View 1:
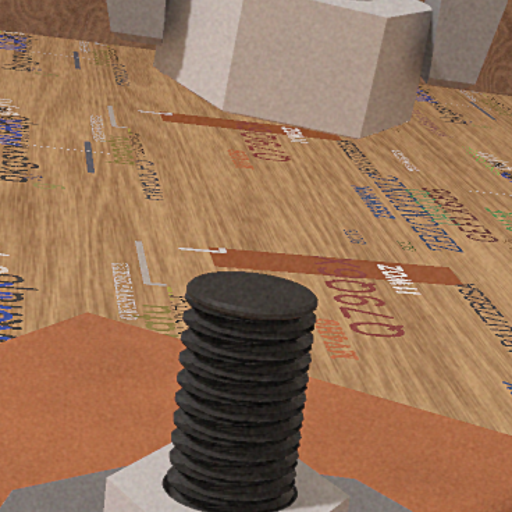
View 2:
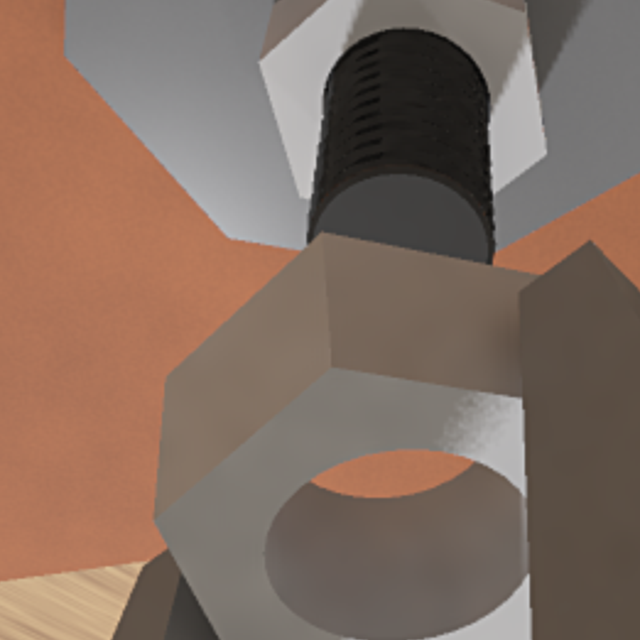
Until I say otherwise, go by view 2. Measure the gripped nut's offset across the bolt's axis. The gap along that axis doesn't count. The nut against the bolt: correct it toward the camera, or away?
away

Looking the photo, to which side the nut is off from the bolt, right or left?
Left

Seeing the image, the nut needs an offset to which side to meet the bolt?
The right

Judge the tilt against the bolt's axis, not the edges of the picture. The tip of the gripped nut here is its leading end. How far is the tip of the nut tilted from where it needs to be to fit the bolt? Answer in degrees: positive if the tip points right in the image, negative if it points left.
-6°

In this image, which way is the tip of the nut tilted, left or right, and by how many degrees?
Left, 6 degrees

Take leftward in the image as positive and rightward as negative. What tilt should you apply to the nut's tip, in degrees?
-6°
